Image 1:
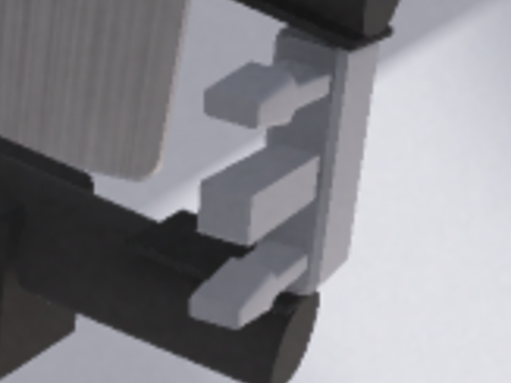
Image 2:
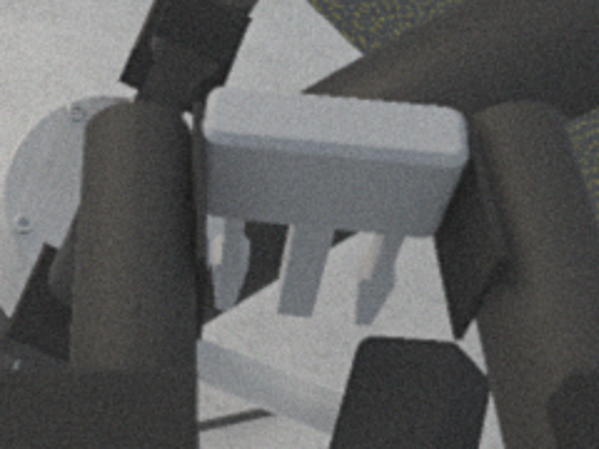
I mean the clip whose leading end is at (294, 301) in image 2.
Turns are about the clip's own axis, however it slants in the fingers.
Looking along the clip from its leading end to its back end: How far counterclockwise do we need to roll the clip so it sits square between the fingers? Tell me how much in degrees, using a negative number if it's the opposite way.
-7.2
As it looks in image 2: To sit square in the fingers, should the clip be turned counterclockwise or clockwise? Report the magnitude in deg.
counterclockwise, 7.2°
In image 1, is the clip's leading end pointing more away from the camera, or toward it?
toward
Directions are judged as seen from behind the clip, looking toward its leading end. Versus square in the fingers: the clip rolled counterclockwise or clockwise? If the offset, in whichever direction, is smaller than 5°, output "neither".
clockwise
